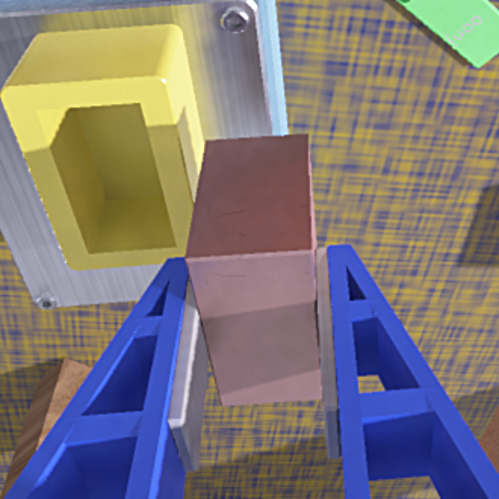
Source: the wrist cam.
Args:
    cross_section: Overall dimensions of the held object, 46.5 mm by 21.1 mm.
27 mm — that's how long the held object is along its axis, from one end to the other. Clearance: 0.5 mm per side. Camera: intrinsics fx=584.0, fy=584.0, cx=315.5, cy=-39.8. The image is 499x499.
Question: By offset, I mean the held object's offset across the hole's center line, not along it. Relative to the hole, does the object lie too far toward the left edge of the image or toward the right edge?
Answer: It lies too far toward the right edge.
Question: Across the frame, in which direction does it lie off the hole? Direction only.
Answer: right
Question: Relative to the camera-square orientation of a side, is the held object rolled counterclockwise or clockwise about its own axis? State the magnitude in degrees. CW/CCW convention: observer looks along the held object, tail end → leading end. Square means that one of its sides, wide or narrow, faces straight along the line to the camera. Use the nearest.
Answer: Counterclockwise, 7 degrees
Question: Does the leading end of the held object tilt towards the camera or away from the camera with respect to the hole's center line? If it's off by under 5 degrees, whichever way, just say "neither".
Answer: neither
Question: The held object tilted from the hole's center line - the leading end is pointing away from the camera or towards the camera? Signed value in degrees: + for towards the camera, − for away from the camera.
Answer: 0
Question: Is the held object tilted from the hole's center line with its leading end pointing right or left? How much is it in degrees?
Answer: Right, 1 degree
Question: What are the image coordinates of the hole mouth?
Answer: (112, 184)
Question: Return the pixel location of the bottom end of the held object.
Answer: (267, 211)
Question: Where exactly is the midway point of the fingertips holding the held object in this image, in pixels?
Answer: (263, 277)
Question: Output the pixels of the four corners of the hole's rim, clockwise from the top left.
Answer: (35, 110), (140, 102), (176, 247), (88, 254)
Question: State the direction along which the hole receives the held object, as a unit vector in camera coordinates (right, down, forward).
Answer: [-0.05, -0.47, 0.88]
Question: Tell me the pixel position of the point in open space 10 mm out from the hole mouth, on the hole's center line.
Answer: (100, 221)
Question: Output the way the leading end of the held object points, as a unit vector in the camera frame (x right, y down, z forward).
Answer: [-0.04, -0.47, 0.88]
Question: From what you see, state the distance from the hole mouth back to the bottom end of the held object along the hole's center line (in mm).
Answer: 7.6 mm
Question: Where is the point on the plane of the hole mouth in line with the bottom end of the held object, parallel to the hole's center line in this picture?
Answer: (267, 184)
